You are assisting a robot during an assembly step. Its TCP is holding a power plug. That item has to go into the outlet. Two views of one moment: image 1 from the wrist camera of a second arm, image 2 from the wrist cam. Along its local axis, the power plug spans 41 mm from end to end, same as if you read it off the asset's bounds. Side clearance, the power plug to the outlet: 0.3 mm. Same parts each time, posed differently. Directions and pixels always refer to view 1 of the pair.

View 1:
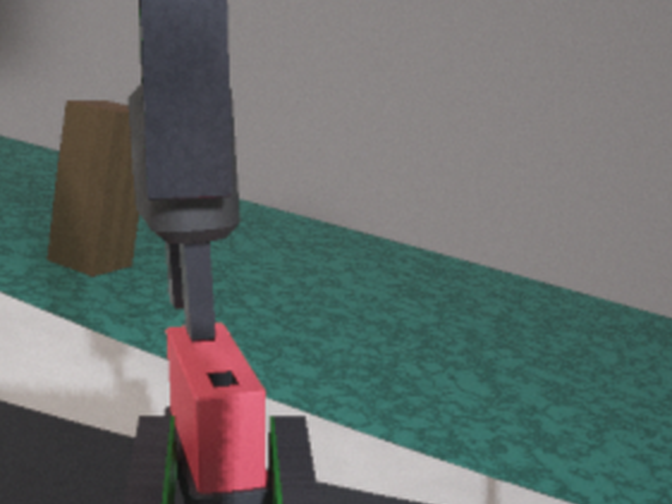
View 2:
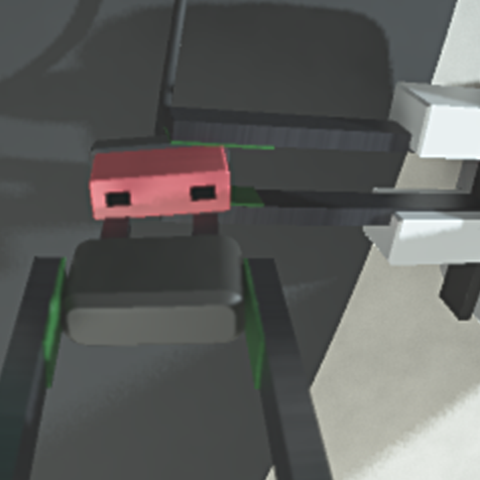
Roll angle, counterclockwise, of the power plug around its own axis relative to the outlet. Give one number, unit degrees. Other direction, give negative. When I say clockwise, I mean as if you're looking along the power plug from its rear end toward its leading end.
0
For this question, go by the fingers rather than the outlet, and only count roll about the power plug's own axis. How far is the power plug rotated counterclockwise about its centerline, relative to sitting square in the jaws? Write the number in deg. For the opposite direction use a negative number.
5
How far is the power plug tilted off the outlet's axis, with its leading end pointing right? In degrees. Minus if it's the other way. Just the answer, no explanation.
2

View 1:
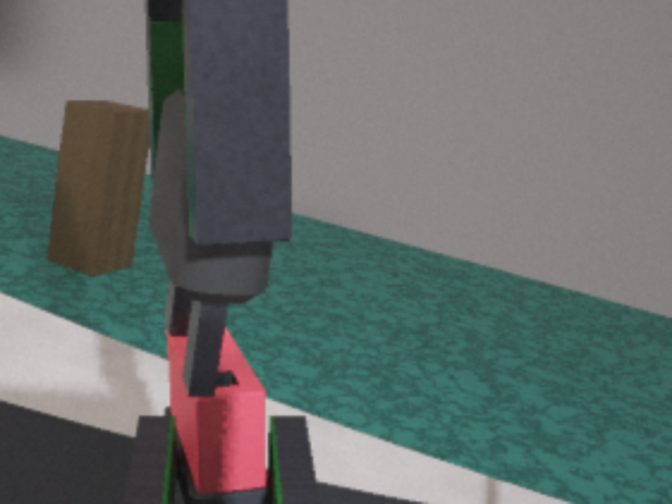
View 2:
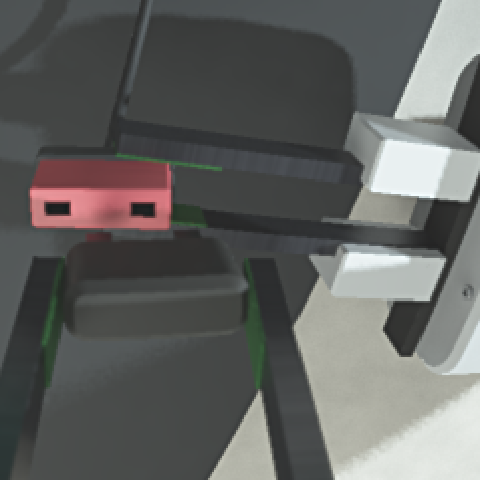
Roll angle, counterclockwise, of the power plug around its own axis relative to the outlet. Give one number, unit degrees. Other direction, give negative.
0
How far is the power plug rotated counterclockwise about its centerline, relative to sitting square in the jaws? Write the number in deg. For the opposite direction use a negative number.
0
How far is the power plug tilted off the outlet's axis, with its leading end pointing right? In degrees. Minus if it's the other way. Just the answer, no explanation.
-9
